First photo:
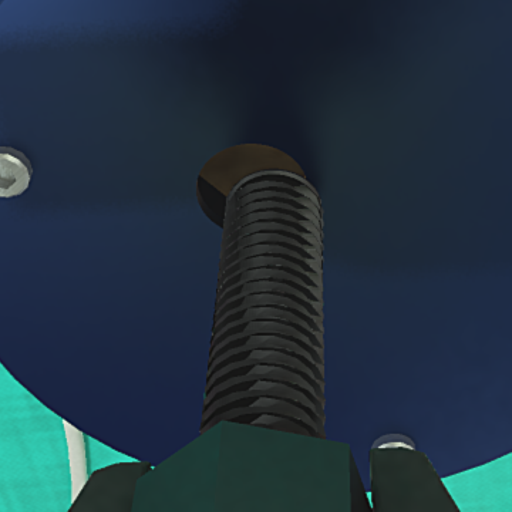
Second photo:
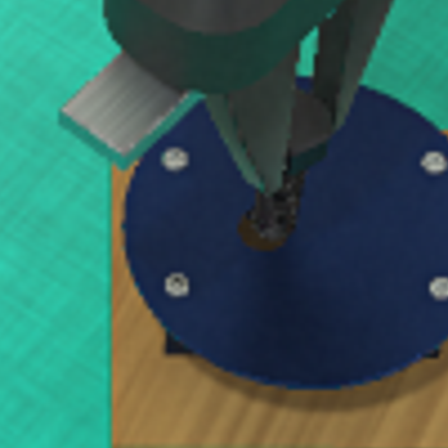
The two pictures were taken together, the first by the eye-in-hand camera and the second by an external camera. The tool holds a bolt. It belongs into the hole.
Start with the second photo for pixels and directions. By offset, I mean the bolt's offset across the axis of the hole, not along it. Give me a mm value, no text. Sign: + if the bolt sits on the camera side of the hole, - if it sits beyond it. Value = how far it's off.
-1.3
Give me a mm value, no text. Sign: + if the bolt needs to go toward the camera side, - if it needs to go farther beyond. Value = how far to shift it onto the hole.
1.3
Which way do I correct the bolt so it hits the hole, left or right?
left
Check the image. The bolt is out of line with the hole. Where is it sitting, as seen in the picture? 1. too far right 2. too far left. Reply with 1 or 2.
1
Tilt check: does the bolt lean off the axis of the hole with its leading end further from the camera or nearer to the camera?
further
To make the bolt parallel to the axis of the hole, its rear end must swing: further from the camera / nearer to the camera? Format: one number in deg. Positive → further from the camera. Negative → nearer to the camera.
2.2
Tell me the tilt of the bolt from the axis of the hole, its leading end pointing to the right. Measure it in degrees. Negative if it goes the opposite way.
-1.2
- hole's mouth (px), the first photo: (252, 191)
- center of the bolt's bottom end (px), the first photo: (274, 205)
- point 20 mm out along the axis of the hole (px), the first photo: (243, 327)
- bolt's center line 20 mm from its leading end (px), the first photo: (266, 352)
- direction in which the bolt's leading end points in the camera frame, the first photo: [0.00, -0.53, 0.85]
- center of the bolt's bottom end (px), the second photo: (274, 221)
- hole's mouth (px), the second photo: (263, 228)
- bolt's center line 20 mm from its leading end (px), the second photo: (282, 174)
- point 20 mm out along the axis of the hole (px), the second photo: (269, 178)
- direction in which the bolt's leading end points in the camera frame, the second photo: [-0.06, 0.45, 0.89]
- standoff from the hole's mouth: 1.3 mm
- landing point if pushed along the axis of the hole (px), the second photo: (273, 224)
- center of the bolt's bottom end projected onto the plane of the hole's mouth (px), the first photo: (274, 197)
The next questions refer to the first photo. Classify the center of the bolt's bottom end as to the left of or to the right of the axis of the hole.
right
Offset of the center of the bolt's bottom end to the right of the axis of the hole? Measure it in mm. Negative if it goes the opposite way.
2.4
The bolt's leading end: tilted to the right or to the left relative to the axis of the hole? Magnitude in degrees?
0.9° right
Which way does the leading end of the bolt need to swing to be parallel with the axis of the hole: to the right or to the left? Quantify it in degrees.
0.9° left
